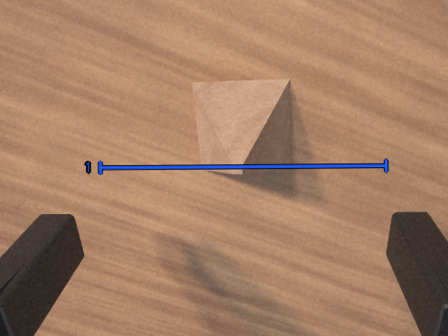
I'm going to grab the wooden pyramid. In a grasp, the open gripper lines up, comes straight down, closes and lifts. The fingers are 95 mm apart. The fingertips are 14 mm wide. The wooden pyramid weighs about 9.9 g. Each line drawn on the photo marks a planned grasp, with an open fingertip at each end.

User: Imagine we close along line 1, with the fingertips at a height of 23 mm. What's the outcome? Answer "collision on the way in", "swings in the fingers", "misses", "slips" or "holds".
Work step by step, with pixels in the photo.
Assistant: Open fingertips: (100, 167) and (386, 165)
Way in: clear.
The fingers overlap it by 13 mm from their tips.
Width at the pads: 13 mm
Once gripped, the pads press on it about 25° from head-on.
Weight: about 9.9 g
Center of mass: (242, 136), 3 mm horizontally from the middle of where it's gripped
The pads can hold that.
Answer: holds
